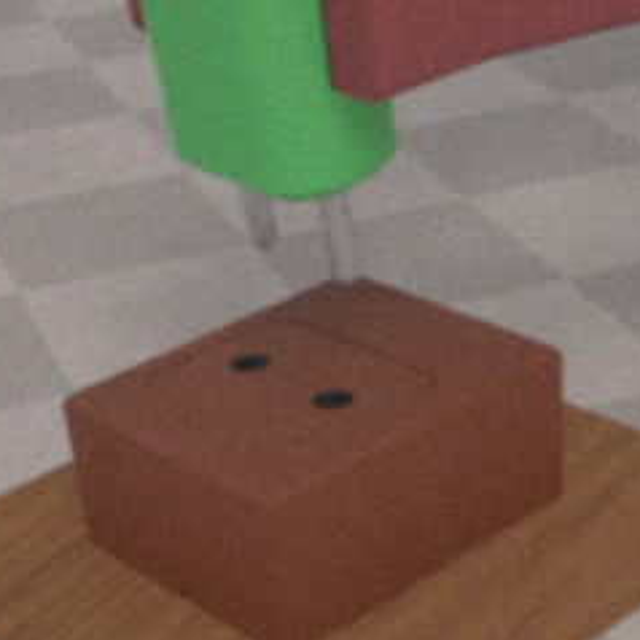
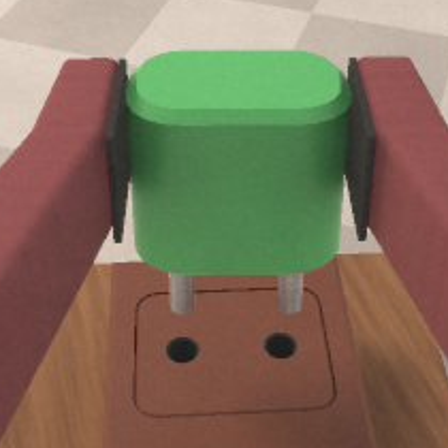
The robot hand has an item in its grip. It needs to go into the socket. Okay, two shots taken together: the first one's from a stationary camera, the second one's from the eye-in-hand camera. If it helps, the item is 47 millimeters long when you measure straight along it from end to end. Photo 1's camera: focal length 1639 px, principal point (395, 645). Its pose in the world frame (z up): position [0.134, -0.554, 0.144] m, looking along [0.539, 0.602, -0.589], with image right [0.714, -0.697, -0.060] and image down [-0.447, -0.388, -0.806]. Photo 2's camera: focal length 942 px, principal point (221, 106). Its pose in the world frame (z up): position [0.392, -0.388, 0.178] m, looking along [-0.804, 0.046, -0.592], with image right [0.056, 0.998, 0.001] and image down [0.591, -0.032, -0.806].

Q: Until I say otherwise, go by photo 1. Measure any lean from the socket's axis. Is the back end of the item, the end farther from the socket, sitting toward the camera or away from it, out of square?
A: Toward the camera

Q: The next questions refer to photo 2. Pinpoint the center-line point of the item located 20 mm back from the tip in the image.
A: (236, 217)

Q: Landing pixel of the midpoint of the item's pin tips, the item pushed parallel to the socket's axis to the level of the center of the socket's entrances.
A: (235, 370)

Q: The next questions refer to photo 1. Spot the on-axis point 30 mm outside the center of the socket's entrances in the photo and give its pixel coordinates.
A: (269, 187)

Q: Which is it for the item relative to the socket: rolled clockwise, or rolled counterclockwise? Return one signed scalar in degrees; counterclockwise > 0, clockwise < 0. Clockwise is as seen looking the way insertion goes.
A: -3

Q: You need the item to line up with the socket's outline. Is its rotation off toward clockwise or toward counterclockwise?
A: It's off toward clockwise.

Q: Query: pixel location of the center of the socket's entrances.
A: (290, 380)

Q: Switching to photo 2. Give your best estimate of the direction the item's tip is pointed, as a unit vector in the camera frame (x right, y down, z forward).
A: [0.00, 0.86, 0.51]

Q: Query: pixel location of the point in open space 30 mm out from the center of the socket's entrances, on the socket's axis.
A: (233, 235)

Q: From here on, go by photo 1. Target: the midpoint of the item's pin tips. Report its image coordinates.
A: (305, 259)

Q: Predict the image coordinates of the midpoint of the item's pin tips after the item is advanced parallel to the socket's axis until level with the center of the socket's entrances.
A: (315, 367)

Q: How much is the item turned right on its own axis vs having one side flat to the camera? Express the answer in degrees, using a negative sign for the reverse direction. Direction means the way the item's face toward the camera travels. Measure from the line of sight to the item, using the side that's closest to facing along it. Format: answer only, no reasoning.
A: 35

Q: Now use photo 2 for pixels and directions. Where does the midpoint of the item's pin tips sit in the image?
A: (235, 307)

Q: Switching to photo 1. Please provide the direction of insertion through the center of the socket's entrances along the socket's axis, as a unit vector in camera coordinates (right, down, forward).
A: [0.06, 0.81, 0.59]

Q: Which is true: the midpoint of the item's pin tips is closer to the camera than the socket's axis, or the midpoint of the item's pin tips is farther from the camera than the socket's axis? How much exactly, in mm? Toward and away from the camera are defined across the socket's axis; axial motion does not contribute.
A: 4 mm farther

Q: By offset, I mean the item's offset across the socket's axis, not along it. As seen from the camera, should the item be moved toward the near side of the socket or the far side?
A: near

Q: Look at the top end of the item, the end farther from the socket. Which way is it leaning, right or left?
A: Left

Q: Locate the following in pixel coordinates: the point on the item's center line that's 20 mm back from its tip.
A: (280, 128)

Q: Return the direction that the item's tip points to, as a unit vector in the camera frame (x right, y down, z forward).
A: [0.13, 0.76, 0.64]

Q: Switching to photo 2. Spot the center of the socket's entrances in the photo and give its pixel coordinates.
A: (231, 347)

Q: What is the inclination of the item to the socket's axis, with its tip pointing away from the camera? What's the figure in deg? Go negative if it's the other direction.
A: -6

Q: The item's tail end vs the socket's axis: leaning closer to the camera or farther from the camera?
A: farther
